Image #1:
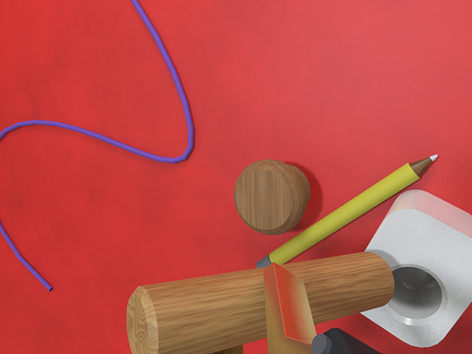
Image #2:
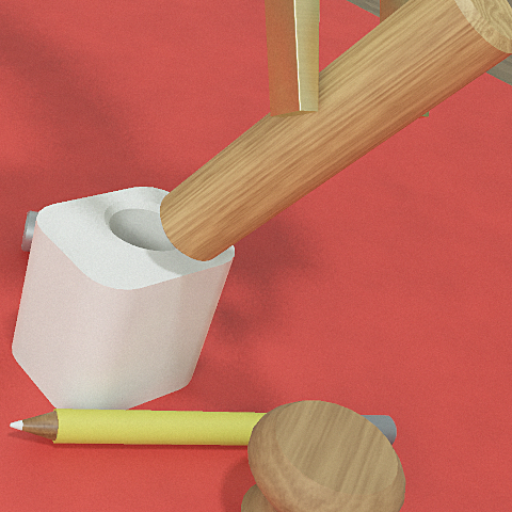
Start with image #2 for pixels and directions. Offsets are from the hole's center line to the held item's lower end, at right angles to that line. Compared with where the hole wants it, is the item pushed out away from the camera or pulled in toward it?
Pulled in

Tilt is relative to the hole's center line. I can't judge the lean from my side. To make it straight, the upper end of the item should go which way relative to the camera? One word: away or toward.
away

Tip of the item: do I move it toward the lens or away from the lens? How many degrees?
Toward the lens, 14°

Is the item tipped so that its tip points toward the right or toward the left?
Its tip points toward the left.

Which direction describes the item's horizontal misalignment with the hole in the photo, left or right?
Right
